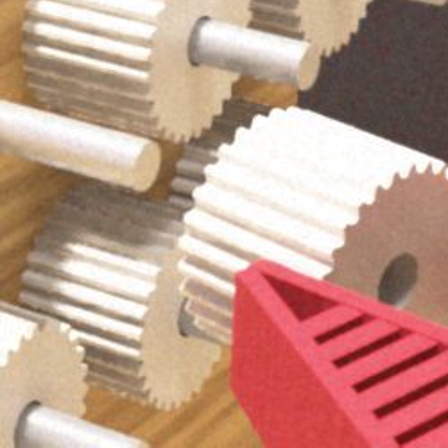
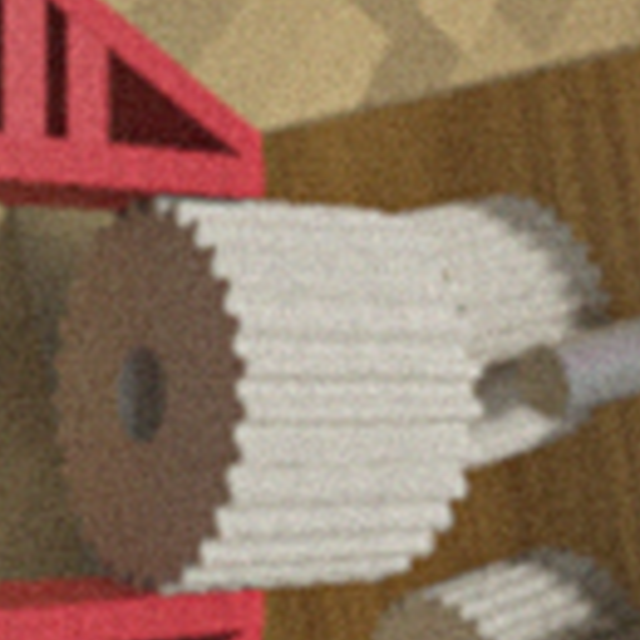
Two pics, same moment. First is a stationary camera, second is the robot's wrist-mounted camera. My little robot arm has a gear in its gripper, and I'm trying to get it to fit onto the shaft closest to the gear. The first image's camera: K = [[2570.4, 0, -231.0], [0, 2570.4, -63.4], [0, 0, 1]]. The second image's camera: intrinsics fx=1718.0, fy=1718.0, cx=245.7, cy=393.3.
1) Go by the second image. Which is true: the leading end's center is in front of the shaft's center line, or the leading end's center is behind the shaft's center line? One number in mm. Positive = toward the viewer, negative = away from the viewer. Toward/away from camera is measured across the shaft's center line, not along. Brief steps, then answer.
The second image: leading end at (361, 394), shaft at (543, 382)
The first image: leading end at (261, 224), shaft at (146, 166)
Let g be the gap along the axis, d the offset away from the second image's camera, and s the offset downward in the second image
s ≈ -2.4 mm
In the second image it looks 11.1 mm out along the axis: 0.74 g + 0.67 d + 0.01 s = 11.1
In the first image it looks 2.5 mm across the axis (down is positive): 0.8 d - 0.59 s = 2.5
Solving: g = 13.8 mm, d = 1.4 mm
=> -1.4

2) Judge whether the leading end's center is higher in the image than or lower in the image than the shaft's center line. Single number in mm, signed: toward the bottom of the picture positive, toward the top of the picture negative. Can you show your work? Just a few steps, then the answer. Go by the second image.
Leading end at (361, 394), shaft at (543, 382)
Gap along the axis ≈ 13.8 mm
Pushed straight on, it lands at (520, 351)
Its miss has a component of 35.2 px toward the top of the picture
Scale that way ≈ 14.9 px/mm
Offset = 35.2 / 14.9 = 2.4 mm
=> -2.4

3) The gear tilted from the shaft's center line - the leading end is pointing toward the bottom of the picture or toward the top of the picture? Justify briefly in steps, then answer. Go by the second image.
Leading end at (361, 394)
10 mm back along its center line: (227, 394)
If it were straight, that would be at (232, 429)
The difference has a component of 34.8 px toward the top of the picture
At about 16.66 px/mm, that's 34.8 / 16.66 = 2.1 mm
Its back end leans asin(2.1 / 10) = 12° that way, so its leading end points toward the bottom of the picture
=> Down
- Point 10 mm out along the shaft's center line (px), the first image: (237, 191)
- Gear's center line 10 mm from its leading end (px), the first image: (345, 260)
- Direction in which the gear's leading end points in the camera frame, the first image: [-0.63, -0.25, 0.74]
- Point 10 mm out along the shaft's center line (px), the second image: (429, 414)
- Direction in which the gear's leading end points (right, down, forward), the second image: [0.84, 0.00, 0.54]
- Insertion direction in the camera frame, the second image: [0.81, -0.21, 0.54]
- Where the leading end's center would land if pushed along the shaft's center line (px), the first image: (135, 189)

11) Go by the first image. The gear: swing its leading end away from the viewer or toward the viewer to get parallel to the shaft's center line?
Toward

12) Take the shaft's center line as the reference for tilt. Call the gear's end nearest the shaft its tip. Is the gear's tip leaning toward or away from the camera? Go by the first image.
It's leaning away from the camera.
